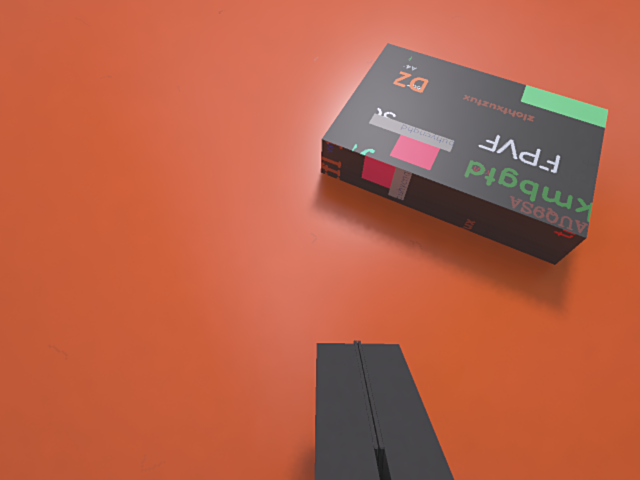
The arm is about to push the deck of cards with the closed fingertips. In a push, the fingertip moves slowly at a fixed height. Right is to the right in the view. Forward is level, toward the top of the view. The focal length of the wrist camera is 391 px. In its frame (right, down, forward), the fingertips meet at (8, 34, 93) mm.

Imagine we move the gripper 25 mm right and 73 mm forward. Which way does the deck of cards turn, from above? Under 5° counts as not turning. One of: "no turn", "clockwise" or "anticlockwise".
clockwise
